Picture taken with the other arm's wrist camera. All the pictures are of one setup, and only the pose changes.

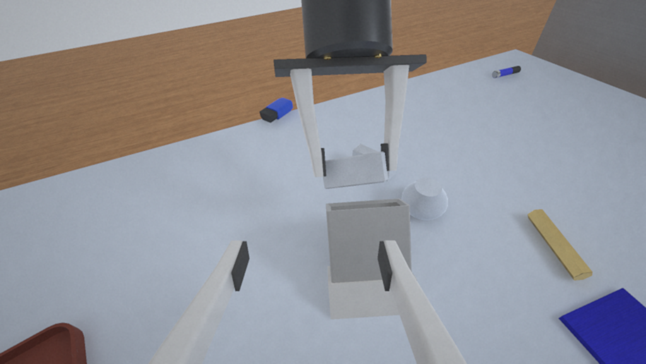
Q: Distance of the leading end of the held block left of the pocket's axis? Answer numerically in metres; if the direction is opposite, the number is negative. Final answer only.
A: 0.006
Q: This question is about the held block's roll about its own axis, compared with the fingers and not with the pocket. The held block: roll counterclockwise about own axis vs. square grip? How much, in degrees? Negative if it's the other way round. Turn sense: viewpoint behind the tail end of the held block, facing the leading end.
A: -29
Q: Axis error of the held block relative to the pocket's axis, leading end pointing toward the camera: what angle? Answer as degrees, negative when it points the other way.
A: 4
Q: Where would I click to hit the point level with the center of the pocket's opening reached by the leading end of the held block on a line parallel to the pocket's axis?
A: (357, 203)
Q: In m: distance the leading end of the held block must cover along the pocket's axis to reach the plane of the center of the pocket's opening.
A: 0.014 m

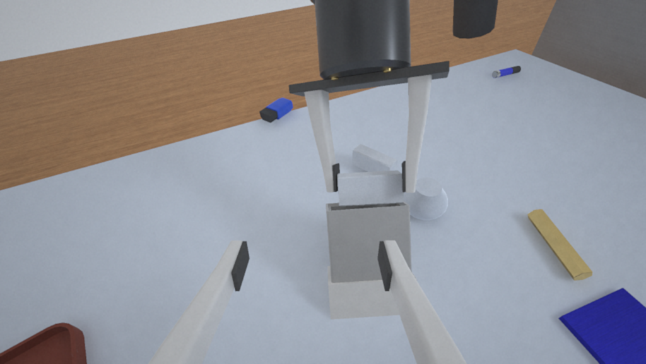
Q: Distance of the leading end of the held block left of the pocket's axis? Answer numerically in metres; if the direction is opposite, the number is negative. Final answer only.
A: -0.003
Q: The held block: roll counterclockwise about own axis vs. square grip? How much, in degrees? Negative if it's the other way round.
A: 19
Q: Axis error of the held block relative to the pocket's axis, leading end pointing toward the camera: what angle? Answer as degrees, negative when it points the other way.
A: -6
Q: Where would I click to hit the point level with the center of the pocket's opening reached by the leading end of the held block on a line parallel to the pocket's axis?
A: (370, 204)
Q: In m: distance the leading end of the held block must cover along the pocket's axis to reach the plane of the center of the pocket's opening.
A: 0.002 m

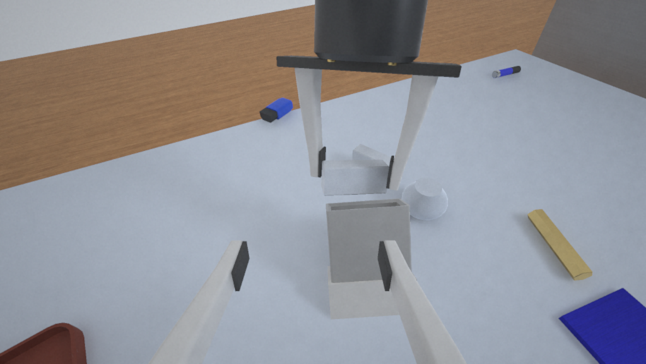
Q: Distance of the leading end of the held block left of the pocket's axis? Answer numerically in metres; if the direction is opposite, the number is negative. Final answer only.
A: 0.008
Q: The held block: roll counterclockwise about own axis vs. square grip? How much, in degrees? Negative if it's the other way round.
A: 26
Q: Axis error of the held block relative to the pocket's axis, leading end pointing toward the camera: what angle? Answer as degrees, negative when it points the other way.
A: -18
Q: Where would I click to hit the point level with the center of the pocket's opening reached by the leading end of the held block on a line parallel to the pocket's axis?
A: (354, 205)
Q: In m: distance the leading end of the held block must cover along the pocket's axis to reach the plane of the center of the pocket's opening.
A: 0.011 m

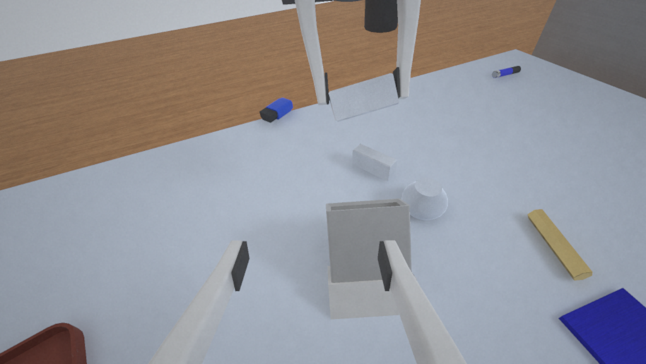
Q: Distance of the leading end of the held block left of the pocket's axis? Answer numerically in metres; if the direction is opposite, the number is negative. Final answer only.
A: -0.004
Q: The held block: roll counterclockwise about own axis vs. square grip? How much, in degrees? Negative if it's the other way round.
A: 1
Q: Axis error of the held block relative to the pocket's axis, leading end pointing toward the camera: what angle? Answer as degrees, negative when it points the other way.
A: -8
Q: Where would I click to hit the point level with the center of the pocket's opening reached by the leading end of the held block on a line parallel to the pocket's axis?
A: (370, 202)
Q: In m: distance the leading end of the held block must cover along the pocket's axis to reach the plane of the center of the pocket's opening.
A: 0.066 m

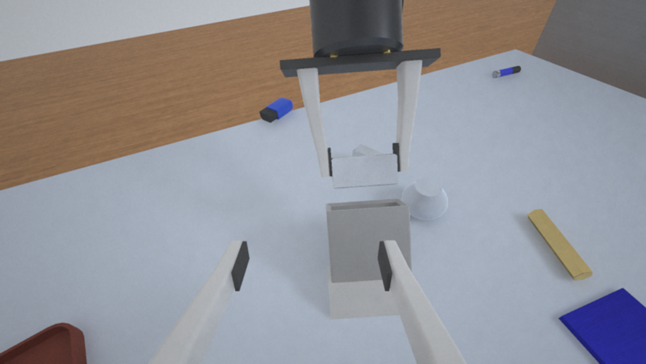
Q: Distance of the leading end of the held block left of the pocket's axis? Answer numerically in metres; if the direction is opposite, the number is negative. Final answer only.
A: 0.000
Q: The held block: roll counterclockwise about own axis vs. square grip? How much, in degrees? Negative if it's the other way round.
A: 0
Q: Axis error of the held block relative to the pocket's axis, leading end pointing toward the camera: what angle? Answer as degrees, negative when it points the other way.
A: 0
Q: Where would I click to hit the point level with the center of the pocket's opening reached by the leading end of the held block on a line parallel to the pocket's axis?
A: (365, 204)
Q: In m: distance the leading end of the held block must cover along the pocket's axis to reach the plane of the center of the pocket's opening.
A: 0.014 m

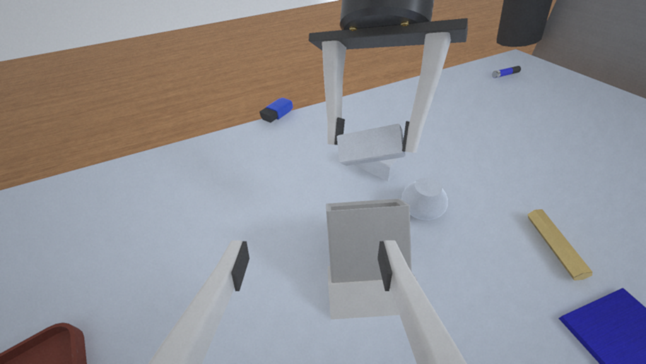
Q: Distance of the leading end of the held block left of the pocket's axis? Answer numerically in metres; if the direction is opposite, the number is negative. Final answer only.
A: -0.007
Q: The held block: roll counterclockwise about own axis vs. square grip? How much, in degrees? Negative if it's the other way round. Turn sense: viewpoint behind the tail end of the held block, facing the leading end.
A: 3
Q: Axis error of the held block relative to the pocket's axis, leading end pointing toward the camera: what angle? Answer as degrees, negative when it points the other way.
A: 14
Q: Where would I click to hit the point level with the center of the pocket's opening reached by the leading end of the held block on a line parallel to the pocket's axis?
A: (374, 203)
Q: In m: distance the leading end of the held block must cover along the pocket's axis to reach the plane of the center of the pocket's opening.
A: 0.032 m

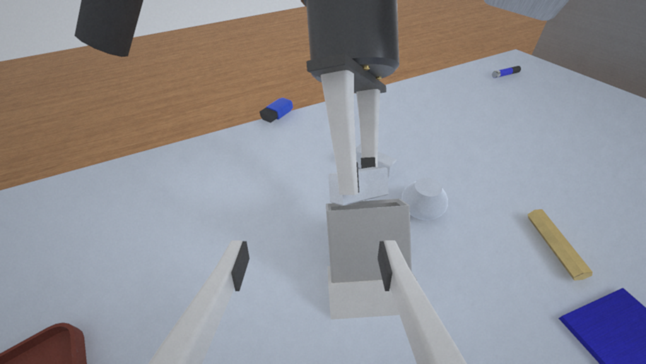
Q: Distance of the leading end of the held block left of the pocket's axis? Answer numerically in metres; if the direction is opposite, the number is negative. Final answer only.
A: 0.003
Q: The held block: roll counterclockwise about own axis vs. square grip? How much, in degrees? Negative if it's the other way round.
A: -30
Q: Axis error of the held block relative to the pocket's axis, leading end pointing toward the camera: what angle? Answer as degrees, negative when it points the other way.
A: 0
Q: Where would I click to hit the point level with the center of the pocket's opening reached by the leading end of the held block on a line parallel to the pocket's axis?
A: (360, 204)
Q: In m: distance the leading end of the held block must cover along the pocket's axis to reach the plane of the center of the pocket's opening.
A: 0.004 m

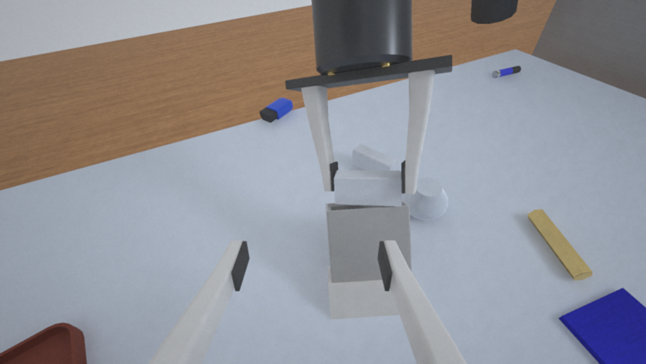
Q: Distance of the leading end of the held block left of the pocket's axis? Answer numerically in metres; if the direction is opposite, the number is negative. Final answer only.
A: -0.002
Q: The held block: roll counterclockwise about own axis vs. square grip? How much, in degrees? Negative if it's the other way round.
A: 14
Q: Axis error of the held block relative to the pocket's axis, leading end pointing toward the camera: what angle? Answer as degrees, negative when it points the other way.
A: -16
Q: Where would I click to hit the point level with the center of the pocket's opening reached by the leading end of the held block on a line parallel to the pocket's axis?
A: (368, 205)
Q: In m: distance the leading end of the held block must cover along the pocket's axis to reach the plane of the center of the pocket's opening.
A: 0.003 m
